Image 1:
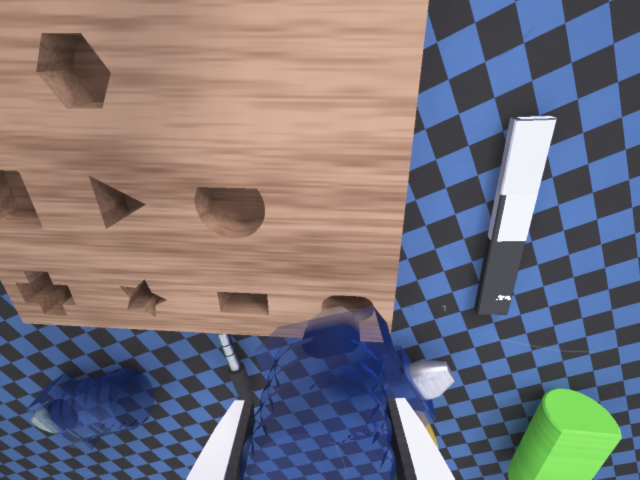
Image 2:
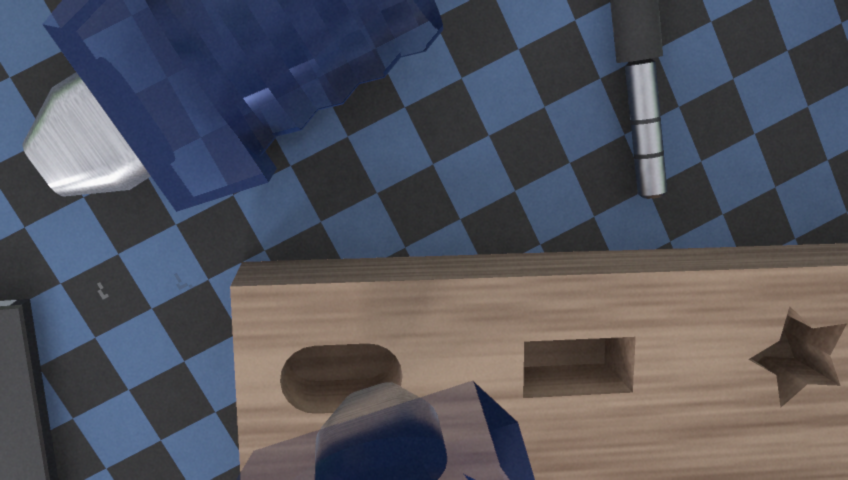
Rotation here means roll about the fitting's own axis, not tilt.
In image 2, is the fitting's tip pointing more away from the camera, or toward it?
away
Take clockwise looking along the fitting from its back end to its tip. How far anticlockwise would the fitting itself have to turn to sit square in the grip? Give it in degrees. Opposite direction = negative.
-16.7
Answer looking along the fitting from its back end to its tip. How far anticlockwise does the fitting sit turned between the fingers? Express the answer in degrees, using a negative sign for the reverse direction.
16.7
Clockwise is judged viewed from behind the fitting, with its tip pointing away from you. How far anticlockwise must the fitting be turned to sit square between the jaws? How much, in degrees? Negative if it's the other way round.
-16.7
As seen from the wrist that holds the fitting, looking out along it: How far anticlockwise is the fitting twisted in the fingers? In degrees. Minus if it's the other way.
16.7
